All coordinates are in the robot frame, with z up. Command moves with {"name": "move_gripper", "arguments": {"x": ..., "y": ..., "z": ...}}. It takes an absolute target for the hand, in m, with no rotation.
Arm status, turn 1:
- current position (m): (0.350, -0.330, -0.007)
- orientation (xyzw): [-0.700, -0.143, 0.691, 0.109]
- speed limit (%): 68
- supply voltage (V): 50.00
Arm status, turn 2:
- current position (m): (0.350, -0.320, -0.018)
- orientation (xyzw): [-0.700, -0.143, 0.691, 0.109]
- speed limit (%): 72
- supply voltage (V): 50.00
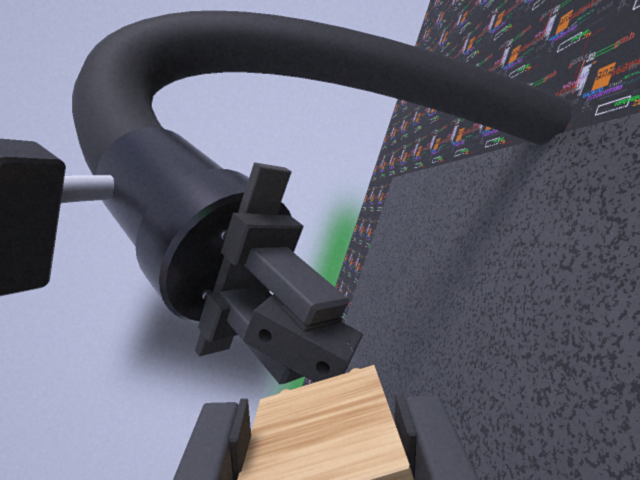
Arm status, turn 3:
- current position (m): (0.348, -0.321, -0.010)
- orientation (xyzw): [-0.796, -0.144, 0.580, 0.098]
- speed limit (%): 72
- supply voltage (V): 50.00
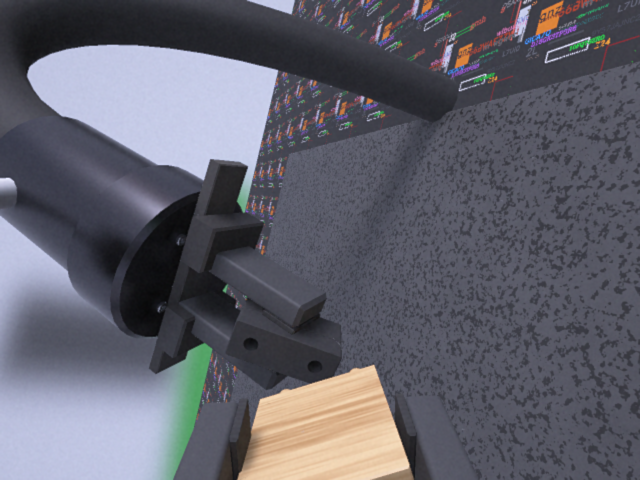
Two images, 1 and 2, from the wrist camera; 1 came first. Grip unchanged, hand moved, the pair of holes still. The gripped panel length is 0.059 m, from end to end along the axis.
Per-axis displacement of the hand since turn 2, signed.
(-0.002, -0.001, 0.008)
